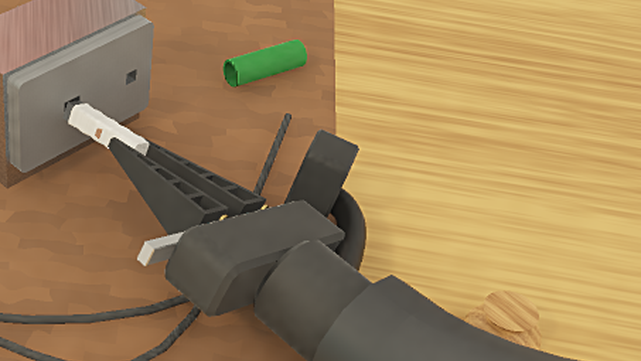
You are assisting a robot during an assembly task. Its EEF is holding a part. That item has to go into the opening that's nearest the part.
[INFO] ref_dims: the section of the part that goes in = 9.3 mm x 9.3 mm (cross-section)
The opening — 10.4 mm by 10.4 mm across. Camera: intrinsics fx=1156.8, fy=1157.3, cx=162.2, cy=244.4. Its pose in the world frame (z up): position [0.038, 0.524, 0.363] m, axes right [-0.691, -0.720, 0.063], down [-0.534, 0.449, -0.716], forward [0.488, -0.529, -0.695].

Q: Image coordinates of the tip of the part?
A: (70, 109)
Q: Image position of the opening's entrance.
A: (72, 107)
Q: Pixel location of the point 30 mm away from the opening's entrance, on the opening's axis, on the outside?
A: (111, 135)
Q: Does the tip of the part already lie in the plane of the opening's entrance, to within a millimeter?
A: Yes
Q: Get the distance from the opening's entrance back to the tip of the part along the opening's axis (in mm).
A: 0.6
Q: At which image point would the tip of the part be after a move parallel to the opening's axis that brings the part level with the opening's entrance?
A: (70, 108)
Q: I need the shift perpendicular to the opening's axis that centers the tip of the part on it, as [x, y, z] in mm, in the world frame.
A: [0.0, -1.5, 0.3]
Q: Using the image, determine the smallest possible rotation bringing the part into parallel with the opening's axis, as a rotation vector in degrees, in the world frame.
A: [0, 1, -5]
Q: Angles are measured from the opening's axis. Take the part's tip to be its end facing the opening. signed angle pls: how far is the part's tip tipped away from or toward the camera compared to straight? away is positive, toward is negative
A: -4°
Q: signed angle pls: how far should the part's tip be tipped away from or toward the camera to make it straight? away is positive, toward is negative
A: +4°
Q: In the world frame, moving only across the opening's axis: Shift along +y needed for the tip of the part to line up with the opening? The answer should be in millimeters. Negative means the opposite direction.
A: -1.5
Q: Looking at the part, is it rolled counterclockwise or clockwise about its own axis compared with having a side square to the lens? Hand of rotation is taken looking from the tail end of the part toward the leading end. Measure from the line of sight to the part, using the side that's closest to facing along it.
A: Counterclockwise
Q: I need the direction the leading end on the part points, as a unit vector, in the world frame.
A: [1.00, 0.09, 0.01]
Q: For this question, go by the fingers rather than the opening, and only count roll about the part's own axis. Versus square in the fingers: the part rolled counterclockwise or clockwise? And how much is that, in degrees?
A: Hard to tell from this view: somewhere between 7° clockwise and 24° counterclockwise. I'd look again from closer, or from another side.
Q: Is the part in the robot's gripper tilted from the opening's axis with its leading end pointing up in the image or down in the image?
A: Down
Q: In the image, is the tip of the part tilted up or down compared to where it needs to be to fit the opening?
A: down
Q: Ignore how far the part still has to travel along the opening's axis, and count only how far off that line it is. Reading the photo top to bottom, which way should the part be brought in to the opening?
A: Toward the top
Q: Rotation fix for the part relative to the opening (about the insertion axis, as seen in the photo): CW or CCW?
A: CCW
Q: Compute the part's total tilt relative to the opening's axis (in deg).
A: 5
